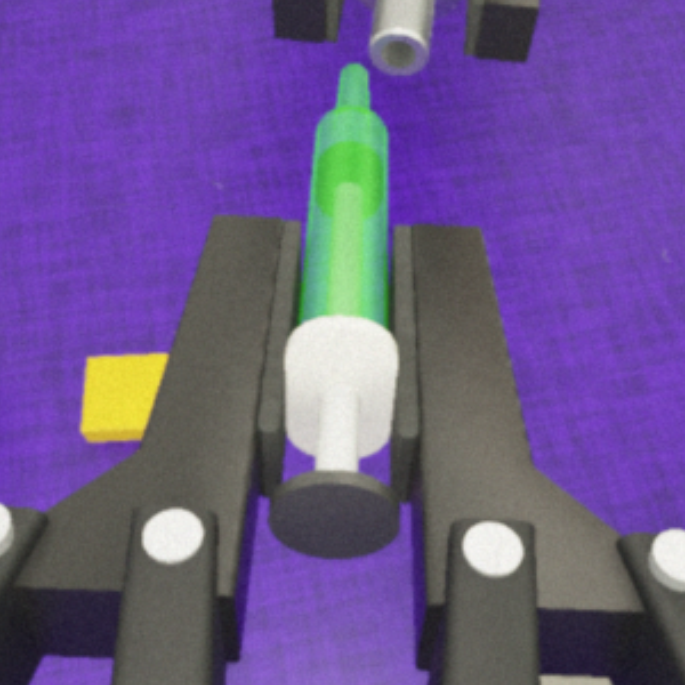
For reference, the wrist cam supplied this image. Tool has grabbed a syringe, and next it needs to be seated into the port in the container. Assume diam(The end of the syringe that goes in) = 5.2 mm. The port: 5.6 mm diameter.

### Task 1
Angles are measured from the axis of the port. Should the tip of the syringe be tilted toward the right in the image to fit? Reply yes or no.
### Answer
yes
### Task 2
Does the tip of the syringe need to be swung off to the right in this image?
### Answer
Yes.
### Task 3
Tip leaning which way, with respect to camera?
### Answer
Away from the camera.
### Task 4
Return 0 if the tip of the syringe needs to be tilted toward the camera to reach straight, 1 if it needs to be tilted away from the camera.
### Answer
0
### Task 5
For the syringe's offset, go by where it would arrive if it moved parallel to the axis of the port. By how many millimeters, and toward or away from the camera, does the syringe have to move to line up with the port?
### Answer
1.6 mm toward the camera.
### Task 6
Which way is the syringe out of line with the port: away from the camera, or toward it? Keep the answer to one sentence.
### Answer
It is out of line away from the camera.
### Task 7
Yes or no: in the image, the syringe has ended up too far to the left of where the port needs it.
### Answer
Yes
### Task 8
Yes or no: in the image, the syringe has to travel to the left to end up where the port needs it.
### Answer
No
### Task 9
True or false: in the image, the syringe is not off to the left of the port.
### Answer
False
